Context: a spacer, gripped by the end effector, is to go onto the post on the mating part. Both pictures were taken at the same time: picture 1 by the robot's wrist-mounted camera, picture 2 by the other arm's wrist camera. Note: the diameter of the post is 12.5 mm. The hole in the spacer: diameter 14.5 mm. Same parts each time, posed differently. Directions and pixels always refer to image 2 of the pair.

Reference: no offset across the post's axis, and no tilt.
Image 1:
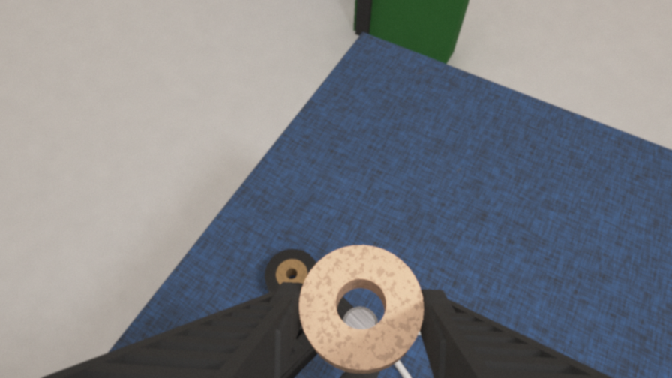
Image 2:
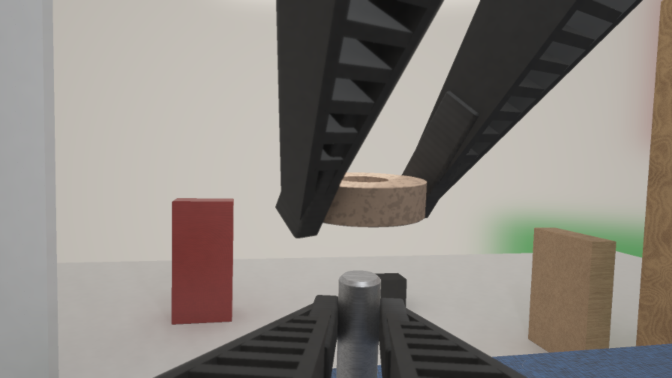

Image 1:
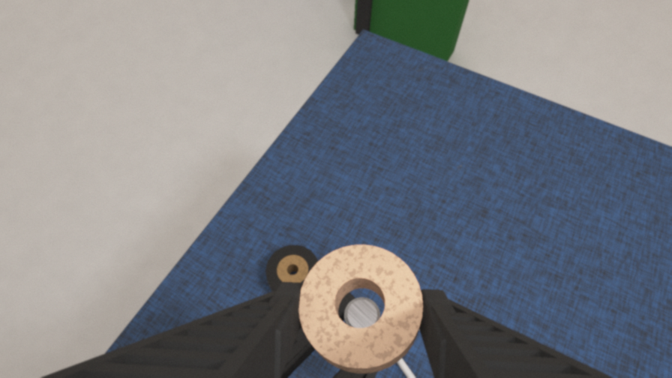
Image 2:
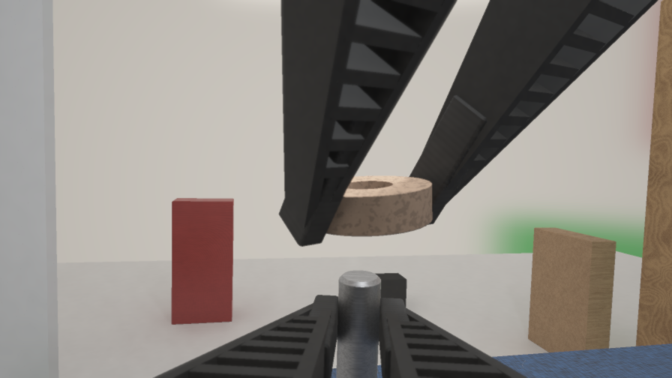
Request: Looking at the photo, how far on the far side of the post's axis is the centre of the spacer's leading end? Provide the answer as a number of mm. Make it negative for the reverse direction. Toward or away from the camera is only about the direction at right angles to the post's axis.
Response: -2
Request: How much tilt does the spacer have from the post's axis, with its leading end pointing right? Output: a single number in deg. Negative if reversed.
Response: +4
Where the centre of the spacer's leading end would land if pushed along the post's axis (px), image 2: (366,278)

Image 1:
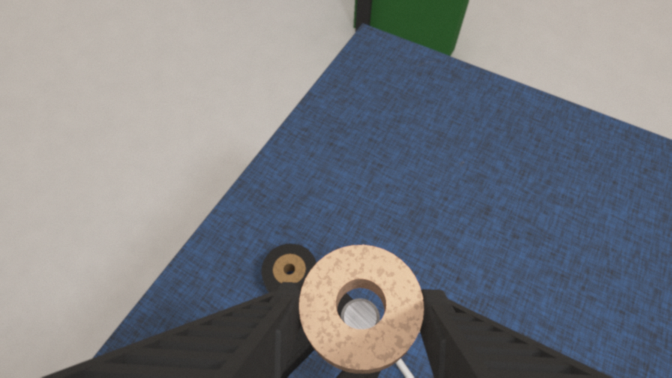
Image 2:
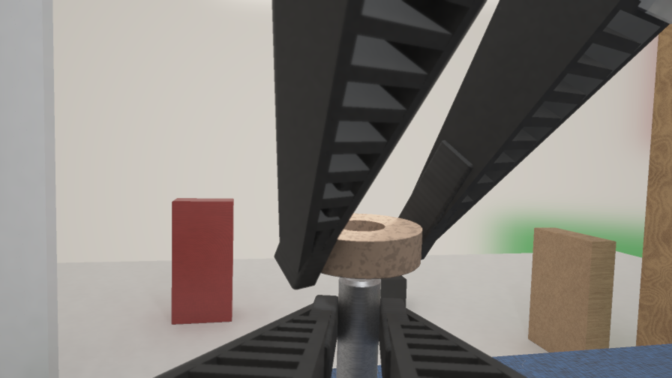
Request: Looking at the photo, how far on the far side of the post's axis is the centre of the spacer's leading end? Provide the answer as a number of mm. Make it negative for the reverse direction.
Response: +1
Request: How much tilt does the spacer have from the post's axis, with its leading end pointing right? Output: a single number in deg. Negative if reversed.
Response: 0
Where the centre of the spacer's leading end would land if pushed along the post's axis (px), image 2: (358,275)
